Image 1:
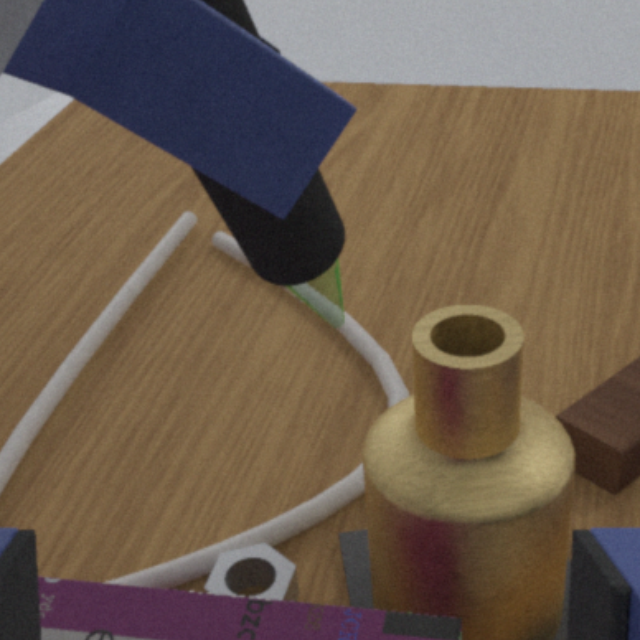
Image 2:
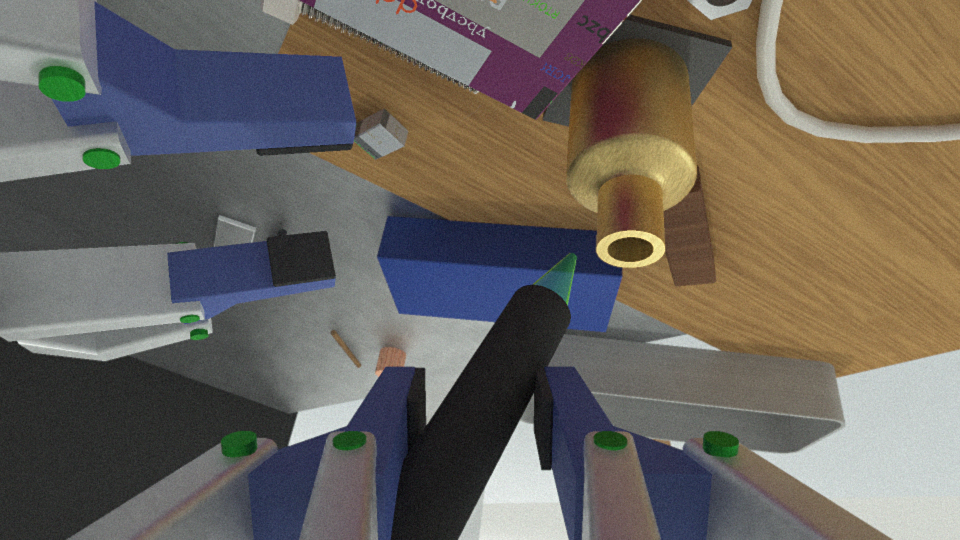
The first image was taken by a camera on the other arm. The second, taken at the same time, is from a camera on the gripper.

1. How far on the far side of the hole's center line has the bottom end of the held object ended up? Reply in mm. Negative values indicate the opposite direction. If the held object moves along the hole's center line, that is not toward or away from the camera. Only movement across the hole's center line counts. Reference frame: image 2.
-34.7
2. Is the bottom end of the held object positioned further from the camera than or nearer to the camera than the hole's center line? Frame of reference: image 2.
Nearer
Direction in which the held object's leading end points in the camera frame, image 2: [0.43, -0.56, 0.71]
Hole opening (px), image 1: [467, 335]
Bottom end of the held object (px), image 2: [572, 256]
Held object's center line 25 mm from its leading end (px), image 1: [290, 231]
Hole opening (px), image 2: [630, 249]
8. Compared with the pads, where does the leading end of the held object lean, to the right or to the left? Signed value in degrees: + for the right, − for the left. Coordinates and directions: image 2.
26
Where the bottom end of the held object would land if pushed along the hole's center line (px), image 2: [576, 179]
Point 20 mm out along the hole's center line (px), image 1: [467, 245]
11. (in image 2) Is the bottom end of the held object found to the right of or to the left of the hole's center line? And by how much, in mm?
Left, 15.9 mm
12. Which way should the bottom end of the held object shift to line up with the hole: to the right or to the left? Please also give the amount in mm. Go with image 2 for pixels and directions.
Right, 15.9 mm
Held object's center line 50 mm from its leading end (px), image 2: [488, 398]
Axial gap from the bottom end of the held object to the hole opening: 25.4 mm
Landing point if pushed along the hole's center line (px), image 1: [348, 444]
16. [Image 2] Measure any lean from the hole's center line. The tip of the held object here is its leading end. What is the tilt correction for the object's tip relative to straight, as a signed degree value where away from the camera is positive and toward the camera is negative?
-22°
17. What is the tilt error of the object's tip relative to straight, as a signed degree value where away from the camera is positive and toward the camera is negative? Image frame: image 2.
+22°
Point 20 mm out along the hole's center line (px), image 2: [630, 305]
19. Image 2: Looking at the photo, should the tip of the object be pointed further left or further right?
It should be pointed further left.
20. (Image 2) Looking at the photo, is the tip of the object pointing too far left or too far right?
It's pointing too far right.
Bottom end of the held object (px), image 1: [337, 322]
